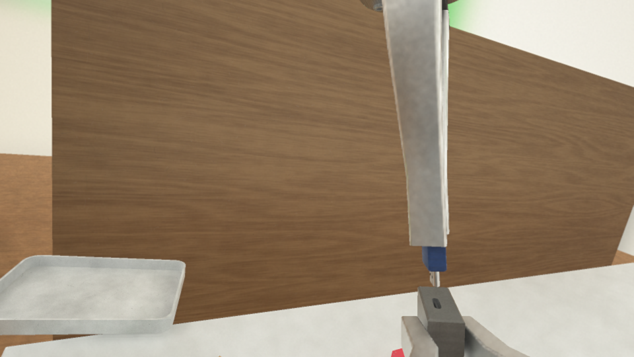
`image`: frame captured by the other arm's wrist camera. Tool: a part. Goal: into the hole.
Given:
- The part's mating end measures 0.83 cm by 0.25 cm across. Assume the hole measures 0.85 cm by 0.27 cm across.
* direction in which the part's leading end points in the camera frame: [0.05, 1.00, 0.03]
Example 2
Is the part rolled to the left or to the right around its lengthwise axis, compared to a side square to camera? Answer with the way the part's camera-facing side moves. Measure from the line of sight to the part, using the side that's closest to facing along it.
right
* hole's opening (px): (436, 303)
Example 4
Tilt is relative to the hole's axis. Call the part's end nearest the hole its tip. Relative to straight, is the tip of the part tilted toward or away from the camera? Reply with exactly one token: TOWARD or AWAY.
TOWARD
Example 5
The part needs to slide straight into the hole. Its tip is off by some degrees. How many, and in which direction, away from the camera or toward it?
5 degrees, toward the camera.
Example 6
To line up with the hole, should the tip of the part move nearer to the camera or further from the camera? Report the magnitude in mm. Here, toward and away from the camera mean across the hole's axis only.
1.0 mm nearer
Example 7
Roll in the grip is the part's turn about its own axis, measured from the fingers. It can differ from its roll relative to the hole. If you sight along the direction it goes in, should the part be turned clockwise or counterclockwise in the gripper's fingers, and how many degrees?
Clockwise, 16 degrees
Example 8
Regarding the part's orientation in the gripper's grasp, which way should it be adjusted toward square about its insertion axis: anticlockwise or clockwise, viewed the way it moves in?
Clockwise
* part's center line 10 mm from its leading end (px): (433, 258)
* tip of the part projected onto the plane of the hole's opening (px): (434, 301)
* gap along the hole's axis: 7.6 mm
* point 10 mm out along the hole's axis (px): (437, 279)
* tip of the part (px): (434, 283)
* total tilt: 6 deg
